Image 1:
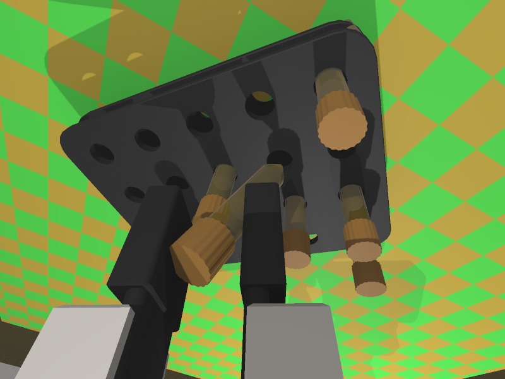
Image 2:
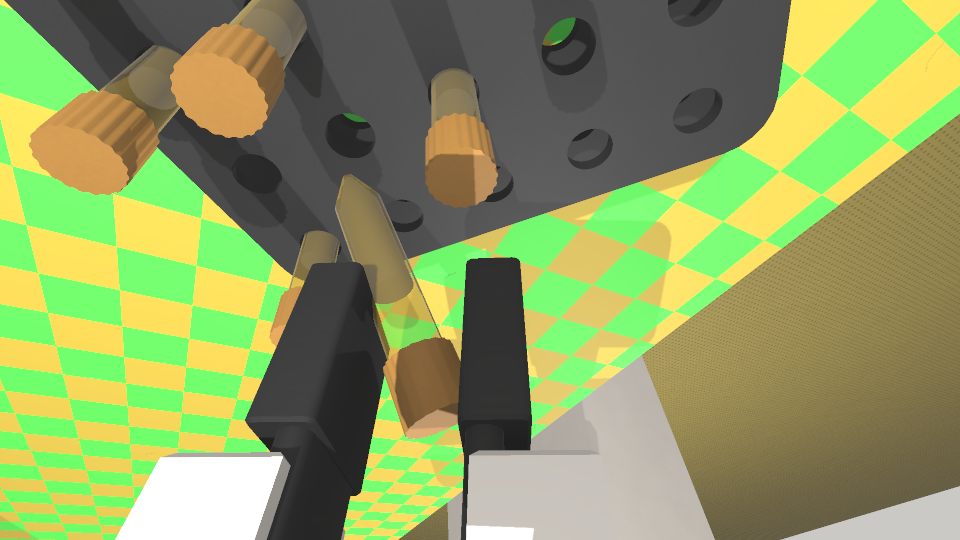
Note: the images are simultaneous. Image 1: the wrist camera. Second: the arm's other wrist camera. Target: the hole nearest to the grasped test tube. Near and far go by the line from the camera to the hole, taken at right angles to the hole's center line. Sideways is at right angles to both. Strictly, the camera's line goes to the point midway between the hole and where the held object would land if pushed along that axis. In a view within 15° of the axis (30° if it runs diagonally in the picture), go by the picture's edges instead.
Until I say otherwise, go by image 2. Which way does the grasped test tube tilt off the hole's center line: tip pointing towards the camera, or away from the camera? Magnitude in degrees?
1° towards
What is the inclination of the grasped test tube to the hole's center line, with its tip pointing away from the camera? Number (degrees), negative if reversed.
-1
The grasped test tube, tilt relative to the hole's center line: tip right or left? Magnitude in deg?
22° left
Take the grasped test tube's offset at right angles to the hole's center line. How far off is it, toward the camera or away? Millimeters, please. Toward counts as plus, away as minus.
-5 mm
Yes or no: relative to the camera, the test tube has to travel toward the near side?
Yes
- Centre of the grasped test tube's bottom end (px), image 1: (279, 167)
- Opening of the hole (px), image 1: (279, 161)
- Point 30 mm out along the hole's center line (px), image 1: (276, 206)
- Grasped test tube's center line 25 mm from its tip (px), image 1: (253, 195)
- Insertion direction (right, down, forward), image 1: [0.12, -0.65, 0.75]
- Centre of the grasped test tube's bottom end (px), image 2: (348, 178)
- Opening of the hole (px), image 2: (350, 136)
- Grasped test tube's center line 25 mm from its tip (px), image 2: (378, 255)
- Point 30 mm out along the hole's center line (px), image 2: (332, 212)
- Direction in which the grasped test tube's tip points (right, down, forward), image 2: [-0.41, -0.76, 0.51]
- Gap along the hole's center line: 11 mm
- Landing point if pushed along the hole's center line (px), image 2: (353, 153)
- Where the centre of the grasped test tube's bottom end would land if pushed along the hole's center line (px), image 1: (280, 152)
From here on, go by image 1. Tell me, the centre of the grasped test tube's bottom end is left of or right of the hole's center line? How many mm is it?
0 mm
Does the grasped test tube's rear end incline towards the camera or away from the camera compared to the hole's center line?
Towards
